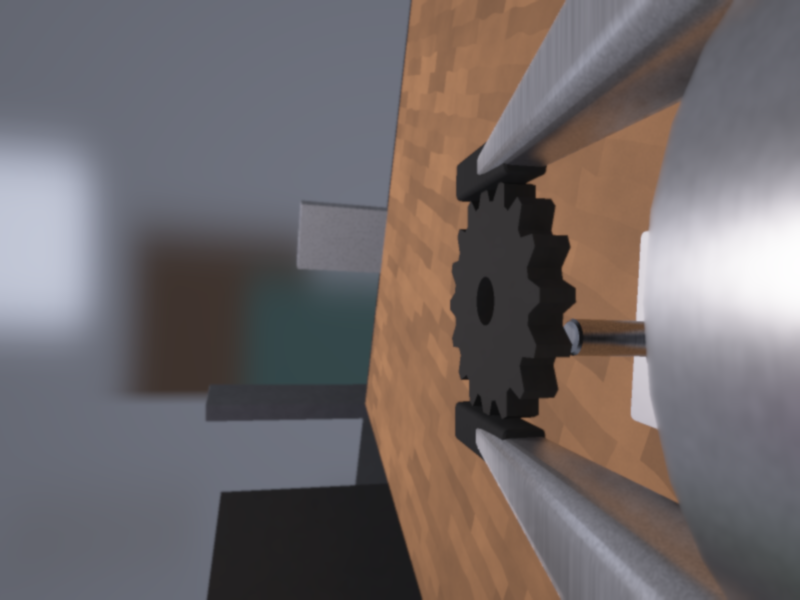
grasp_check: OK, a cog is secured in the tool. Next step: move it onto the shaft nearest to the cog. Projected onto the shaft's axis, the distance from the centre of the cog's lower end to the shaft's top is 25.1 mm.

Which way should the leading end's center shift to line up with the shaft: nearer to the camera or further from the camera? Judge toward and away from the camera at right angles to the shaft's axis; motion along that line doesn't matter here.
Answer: further
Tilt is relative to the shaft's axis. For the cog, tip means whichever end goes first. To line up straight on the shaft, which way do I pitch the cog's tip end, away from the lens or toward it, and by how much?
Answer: Away from the lens, 2°
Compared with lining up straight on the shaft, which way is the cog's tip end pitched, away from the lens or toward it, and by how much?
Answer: Toward the lens, 2°
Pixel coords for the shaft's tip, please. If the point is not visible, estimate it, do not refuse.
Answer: [569, 337]
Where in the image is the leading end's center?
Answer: [514, 301]
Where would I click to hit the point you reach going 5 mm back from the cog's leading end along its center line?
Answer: [496, 301]
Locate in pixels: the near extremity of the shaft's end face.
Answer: [578, 337]
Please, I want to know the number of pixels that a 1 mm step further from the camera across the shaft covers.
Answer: 1.9
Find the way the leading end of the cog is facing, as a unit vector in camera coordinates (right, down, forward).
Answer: [0.98, 0.00, 0.21]
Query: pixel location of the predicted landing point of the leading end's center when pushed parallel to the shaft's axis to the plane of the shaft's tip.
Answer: [600, 304]
